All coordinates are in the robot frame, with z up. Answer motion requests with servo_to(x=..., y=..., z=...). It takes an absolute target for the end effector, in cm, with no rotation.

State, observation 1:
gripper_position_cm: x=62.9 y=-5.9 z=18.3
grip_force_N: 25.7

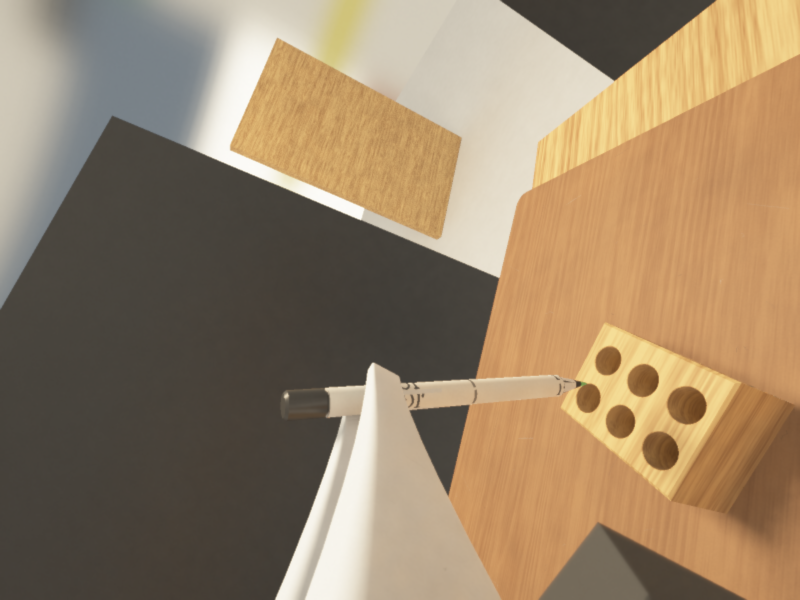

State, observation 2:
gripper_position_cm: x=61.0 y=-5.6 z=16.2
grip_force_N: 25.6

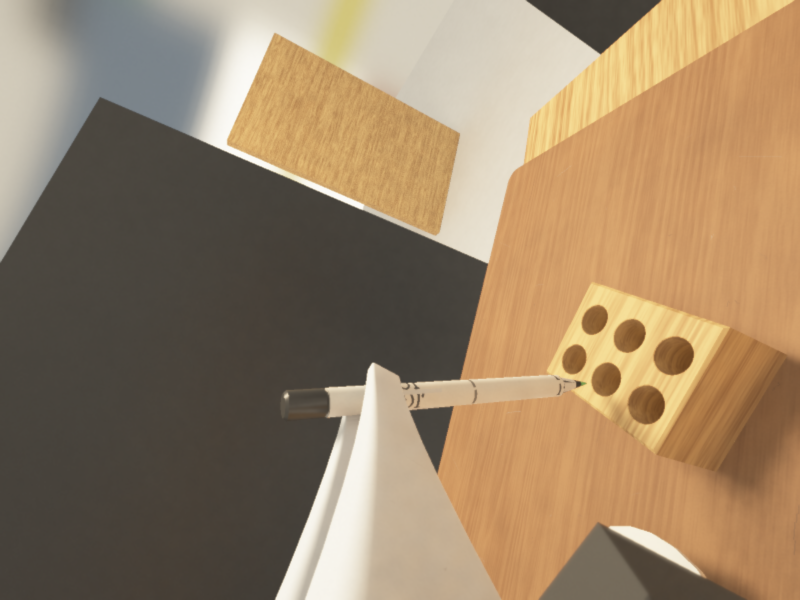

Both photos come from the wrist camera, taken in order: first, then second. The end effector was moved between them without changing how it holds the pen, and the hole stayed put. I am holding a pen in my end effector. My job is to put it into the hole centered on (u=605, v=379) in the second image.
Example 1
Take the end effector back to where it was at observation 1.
servo_to(x=62.9, y=-5.9, z=18.3)

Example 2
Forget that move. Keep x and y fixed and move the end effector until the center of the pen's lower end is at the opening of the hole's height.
servo_to(x=61.0, y=-5.6, z=15.2)
